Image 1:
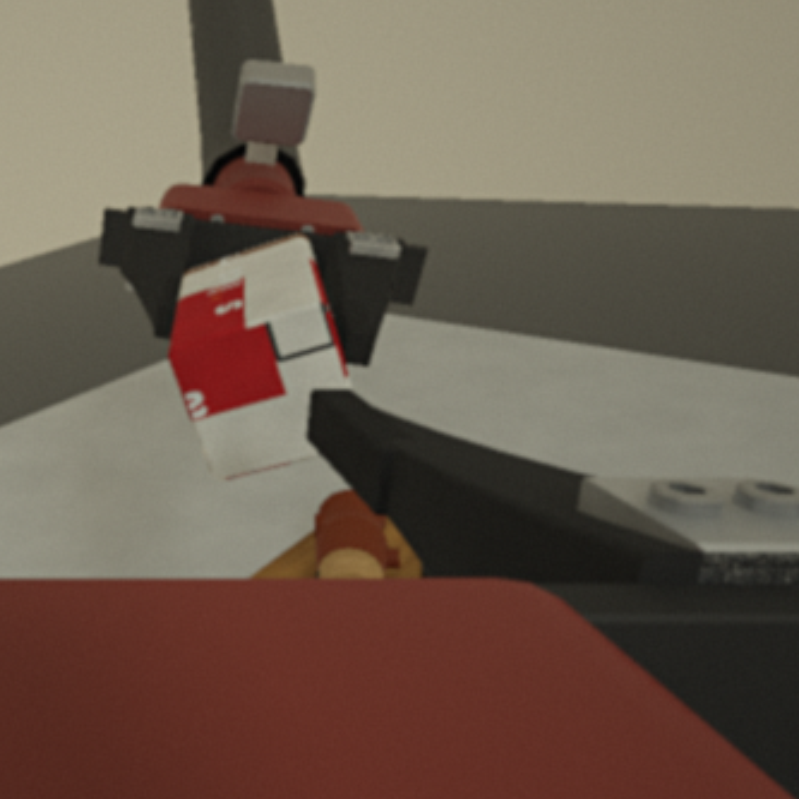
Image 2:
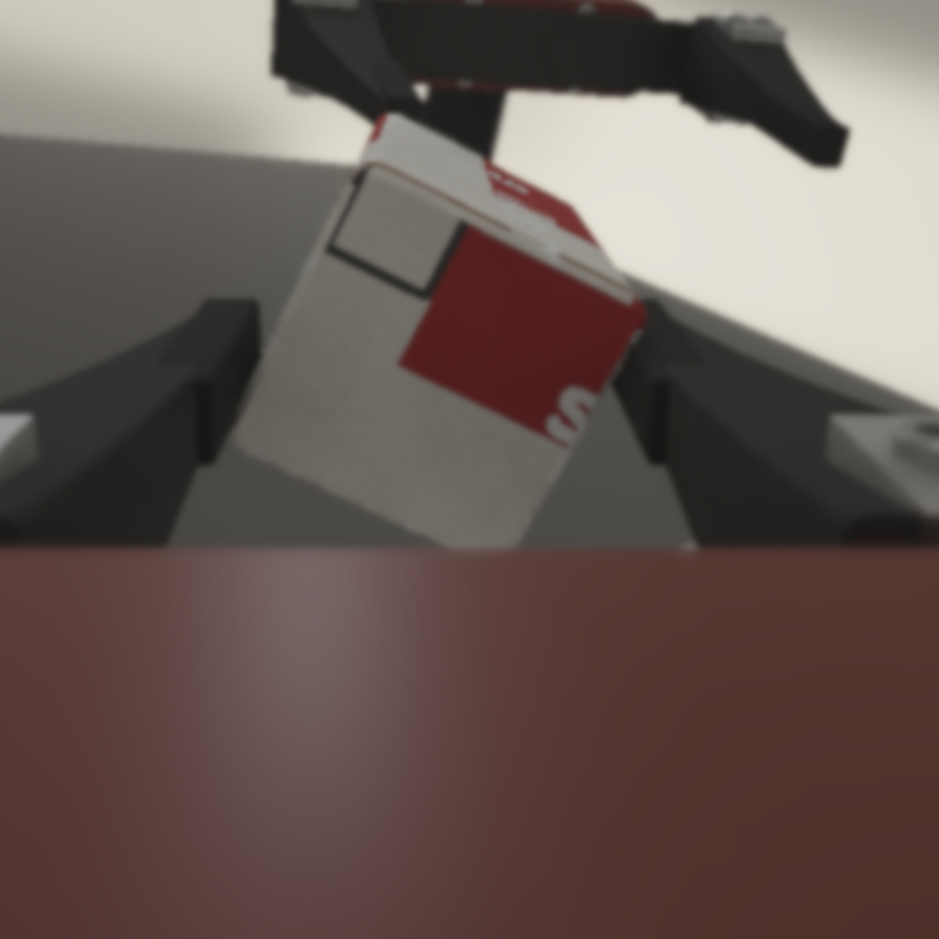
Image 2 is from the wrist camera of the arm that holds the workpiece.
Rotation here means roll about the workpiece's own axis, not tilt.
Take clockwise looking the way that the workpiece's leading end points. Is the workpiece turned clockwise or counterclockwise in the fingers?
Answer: clockwise
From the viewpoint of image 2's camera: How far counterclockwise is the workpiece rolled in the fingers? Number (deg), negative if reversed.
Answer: -27
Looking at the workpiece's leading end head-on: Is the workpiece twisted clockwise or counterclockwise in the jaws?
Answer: counterclockwise
